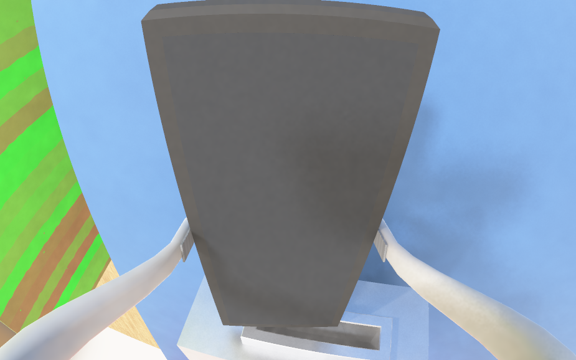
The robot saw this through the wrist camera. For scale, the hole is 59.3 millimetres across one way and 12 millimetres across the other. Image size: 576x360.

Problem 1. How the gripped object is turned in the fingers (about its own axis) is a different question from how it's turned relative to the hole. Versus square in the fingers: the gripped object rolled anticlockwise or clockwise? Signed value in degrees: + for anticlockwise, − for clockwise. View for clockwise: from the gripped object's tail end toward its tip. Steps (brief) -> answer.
Across its tip, its midline runs from [226, 319] to [333, 320]
Square in the fingers, that would run from [226, 319] to [333, 320]
So it's rolled about 0°
=> 0
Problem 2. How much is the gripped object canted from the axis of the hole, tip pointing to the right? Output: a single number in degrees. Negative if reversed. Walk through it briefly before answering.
Tip at [280, 321]
50 mm back along its center line: [282, 269]
If it were straight, that would be at [280, 268]
The difference has a component of 2.3 px to the right
At about 2.8 px/mm, that's 2.3 / 2.8 = 0.8 mm
Its tail end leans asin(0.8 / 50) = 1° that way, so its tip points to the left
=> -1
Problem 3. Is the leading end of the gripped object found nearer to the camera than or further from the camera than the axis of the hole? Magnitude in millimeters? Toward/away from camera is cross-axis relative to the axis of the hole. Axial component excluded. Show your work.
Tip at [280, 321], hole at [319, 329]
Gap along the axis ≈ 0.6 mm
Pushed straight in, it lands at [280, 321]
Its miss has a component of 2.9 px further from the camera
Scale that way ≈ 1.89 px/mm
Offset = 2.9 / 1.89 = 1.5 mm
=> further, 1.5 mm
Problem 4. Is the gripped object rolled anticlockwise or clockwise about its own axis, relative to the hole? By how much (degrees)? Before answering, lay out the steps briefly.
Across its tip, its midline runs from [226, 319] to [333, 320]
Matched to the hole, that would run from [229, 309] to [333, 331]
So it's rolled about 12° anticlockwise
=> anticlockwise, 12 degrees
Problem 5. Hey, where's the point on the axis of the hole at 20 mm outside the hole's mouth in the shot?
[324, 312]
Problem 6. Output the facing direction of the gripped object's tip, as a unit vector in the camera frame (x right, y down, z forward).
[-0.02, 0.70, 0.71]
